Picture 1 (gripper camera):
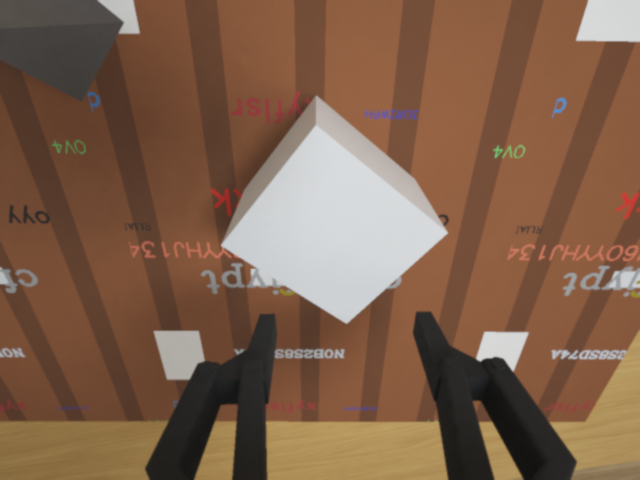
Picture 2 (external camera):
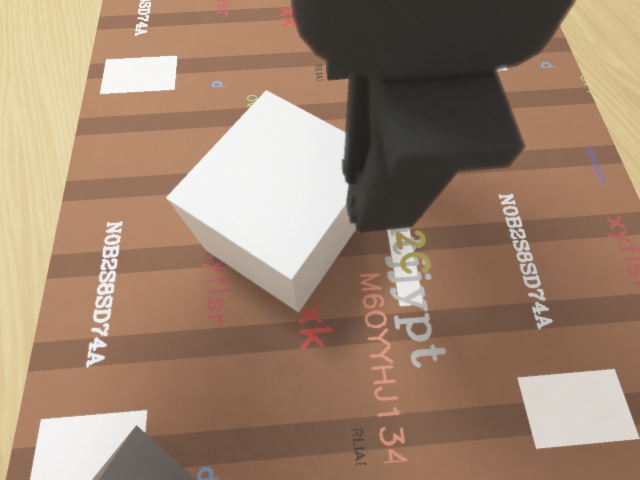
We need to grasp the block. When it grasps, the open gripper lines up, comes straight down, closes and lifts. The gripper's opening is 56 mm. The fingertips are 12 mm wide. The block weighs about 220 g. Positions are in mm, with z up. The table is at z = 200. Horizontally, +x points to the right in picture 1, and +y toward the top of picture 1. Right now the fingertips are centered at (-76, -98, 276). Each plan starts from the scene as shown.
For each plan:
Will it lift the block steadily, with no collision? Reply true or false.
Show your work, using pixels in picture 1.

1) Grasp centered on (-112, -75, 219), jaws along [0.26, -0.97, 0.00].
Open fingertips: (247, 160) and (284, 257)
Their height above the table: 19 mm
Way in: clear.
The fingers overlap it by 41 mm from their tips.
They meet a corner or a slope.
That's too steep for friction to hold.
Answer: false

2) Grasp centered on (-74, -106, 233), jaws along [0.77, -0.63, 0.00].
Open fingertips: (298, 250) and (381, 306)
Their height above the table: 33 mm
Way in: a finger hits the block at (293, 265).
Answer: false
